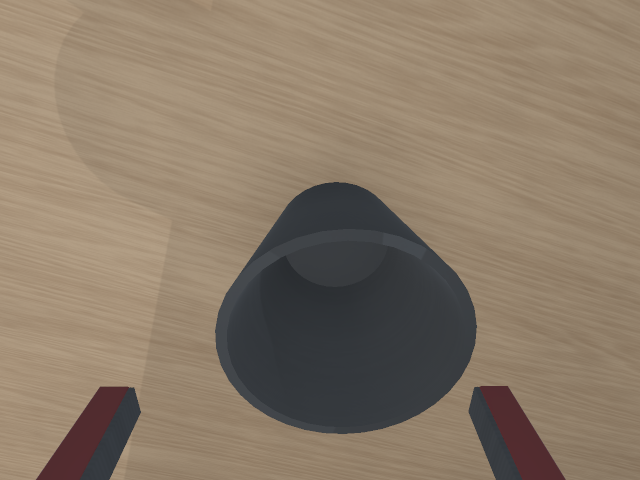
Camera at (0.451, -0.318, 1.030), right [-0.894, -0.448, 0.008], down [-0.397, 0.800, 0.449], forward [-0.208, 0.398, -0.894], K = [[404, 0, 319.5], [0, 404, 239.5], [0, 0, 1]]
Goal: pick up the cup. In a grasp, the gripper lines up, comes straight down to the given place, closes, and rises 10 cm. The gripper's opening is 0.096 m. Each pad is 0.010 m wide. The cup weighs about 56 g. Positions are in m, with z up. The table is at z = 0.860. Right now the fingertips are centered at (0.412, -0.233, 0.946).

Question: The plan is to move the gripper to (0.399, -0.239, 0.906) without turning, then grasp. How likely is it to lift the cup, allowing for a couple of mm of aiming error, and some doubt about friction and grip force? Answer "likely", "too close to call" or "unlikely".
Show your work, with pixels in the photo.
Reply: Open fingertips: (219, 313) and (472, 313)
Their height above the table: 0.046 m
Way in: clear.
The fingers overlap it by 0.028 m from their tips.
Width at the pads: 0.078 m
Once gripped, the pads press on it about 10° from head-on.
Weight: about 56 g
Center of mass: (339, 277), 0.009 m horizontally from the middle of where it's gripped
The pads can hold that.
Answer: likely

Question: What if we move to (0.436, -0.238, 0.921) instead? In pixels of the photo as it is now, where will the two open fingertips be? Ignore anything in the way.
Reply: (99, 304) and (393, 304)

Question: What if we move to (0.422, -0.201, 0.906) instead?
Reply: (130, 361) and (368, 361)

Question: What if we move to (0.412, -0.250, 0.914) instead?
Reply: (188, 291) and (468, 292)
